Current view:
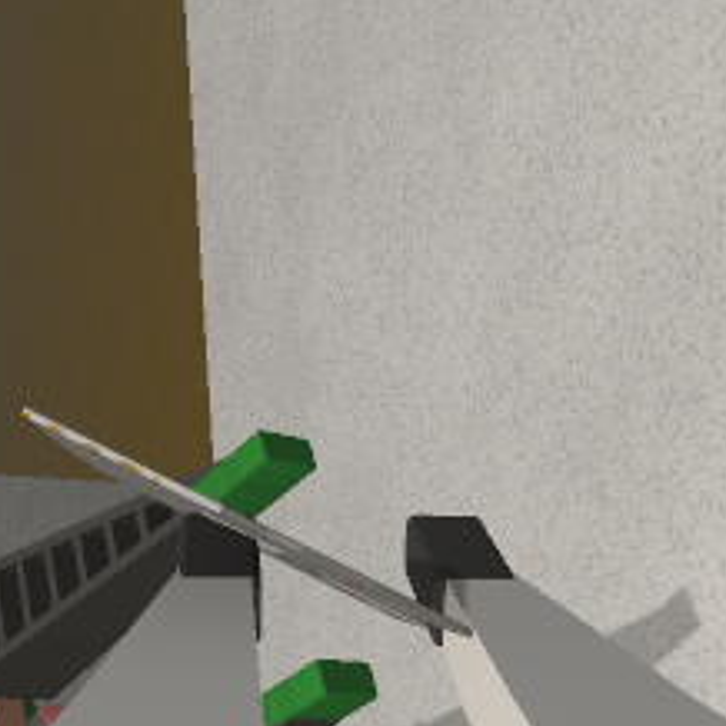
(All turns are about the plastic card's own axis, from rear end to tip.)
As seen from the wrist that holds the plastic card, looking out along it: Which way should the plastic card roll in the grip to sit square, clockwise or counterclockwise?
Counterclockwise
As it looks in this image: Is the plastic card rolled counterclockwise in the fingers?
No
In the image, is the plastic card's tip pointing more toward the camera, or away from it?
Away
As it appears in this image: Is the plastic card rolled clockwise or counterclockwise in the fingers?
Clockwise
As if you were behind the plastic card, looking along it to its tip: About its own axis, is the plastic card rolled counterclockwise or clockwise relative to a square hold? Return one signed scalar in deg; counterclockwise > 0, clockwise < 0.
-26
